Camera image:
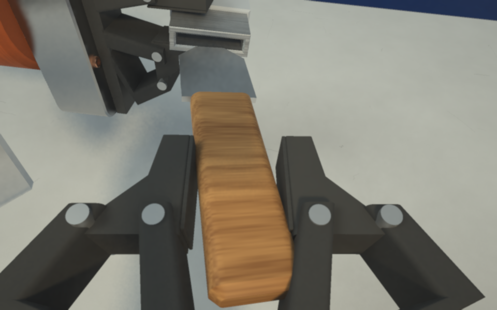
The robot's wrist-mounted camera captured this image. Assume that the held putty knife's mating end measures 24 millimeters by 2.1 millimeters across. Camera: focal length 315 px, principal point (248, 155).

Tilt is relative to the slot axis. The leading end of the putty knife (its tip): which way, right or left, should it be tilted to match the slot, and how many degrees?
Right, 6°
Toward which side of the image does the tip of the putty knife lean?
Left
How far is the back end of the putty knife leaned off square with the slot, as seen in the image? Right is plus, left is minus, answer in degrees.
6°
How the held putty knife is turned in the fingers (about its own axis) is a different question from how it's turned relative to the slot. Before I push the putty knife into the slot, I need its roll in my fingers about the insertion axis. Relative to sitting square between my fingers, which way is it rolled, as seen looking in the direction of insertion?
Clockwise
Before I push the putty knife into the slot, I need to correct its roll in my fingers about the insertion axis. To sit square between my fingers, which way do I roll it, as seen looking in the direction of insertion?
Counterclockwise
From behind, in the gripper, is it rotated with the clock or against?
with
